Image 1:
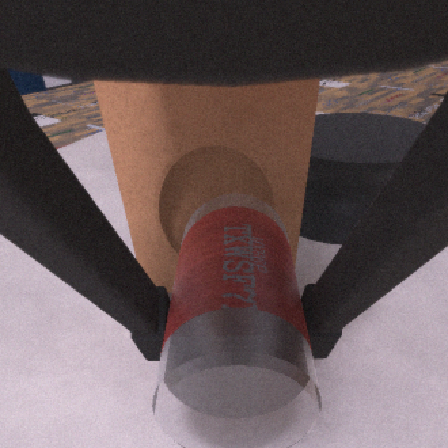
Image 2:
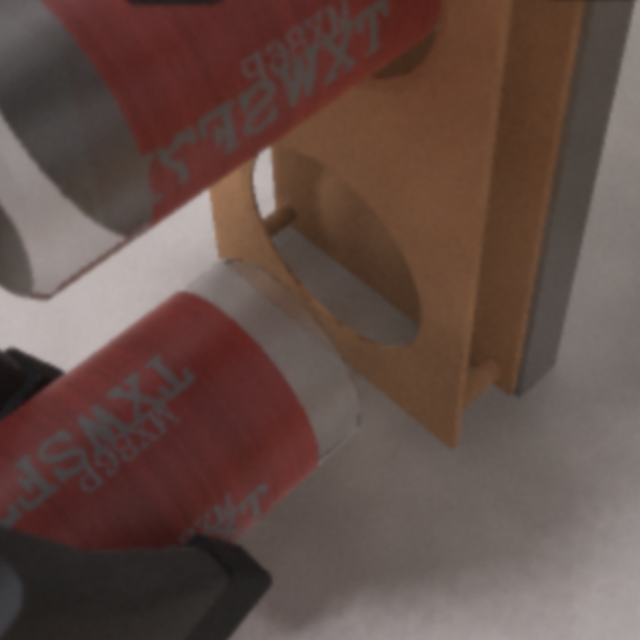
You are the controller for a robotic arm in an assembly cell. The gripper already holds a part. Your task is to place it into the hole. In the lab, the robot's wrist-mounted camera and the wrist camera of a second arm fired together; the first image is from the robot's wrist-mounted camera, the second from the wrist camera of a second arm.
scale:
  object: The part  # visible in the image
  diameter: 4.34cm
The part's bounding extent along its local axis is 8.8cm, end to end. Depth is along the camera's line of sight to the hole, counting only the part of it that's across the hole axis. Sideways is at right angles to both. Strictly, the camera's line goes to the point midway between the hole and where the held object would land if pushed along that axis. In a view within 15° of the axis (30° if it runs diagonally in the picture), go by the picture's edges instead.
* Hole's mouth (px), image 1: (216, 217)
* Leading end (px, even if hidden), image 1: (235, 251)
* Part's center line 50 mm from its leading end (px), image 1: (235, 328)
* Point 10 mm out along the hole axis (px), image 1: (216, 228)
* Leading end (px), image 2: (290, 343)
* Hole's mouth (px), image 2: (328, 253)
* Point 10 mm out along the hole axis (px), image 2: (293, 281)
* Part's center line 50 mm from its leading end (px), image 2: (87, 508)
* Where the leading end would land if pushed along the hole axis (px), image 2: (355, 290)
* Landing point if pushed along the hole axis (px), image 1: (234, 230)
